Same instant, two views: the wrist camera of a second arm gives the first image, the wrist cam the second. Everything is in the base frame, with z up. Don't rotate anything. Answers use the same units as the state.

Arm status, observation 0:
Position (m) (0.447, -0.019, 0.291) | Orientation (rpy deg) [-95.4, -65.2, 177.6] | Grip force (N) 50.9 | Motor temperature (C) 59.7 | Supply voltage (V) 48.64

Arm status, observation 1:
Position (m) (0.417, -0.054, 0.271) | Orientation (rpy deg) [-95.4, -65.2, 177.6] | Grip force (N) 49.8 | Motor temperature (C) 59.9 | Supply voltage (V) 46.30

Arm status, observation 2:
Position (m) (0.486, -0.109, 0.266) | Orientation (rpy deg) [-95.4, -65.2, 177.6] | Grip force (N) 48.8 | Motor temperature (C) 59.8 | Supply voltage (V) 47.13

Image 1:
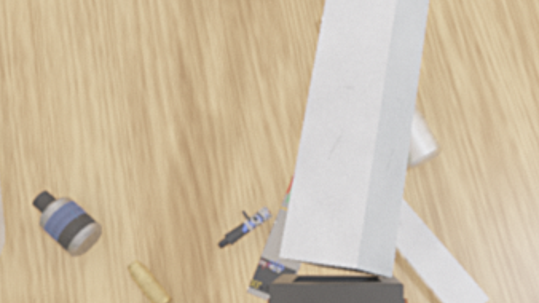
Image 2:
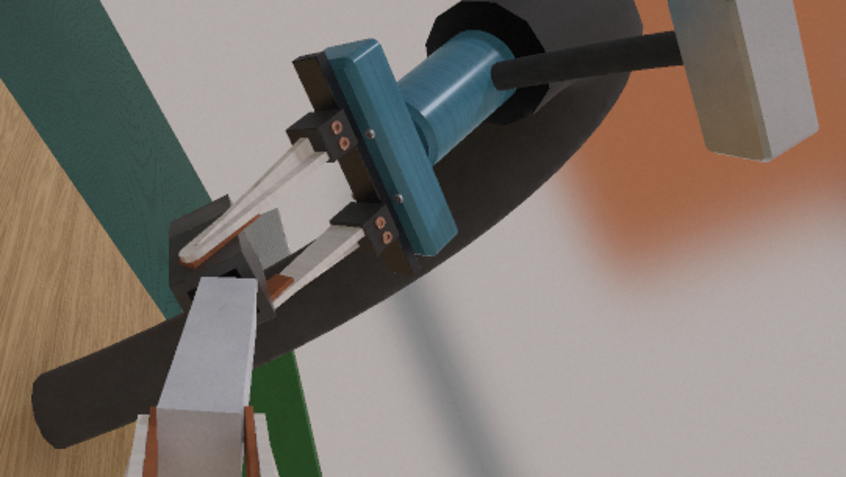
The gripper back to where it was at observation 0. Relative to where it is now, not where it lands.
(-0.039, 0.090, 0.025)
